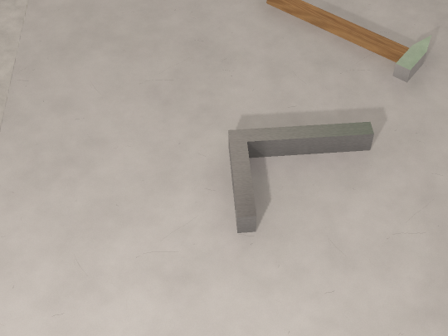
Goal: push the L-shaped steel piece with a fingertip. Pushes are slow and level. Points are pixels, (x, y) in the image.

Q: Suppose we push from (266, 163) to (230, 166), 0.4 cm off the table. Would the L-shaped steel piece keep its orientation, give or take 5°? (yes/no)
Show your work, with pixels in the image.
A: In the image, it goes mostly left.
The center of mass is at (279, 157). Projected to the push's height, it's at (278, 162).
The push's line passes through the center of mass.
Pushing left, through the center of mass, slides it with almost no turn.
Answer: yes
